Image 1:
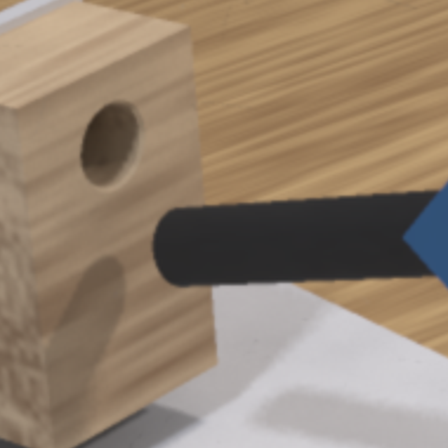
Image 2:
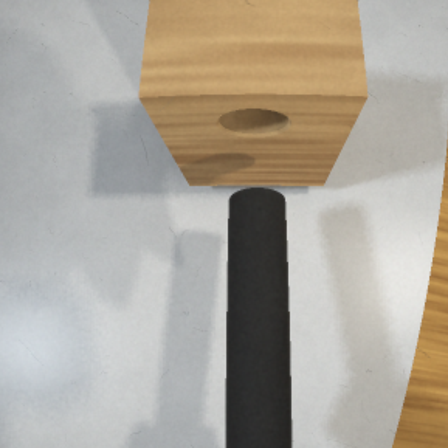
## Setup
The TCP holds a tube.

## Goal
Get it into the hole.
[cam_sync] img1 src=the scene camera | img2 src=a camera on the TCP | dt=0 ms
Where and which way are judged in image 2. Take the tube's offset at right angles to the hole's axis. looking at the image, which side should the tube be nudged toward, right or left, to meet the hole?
left

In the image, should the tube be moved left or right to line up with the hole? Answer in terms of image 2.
Left

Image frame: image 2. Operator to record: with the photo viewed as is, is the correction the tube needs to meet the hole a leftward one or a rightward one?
Leftward

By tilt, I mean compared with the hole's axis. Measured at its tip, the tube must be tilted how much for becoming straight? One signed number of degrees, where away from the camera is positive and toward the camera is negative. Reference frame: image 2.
-15°

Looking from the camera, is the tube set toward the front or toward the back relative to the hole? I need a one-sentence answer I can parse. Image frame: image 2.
It is set toward the back.

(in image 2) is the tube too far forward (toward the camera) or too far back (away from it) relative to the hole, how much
too far back, 18.6 mm
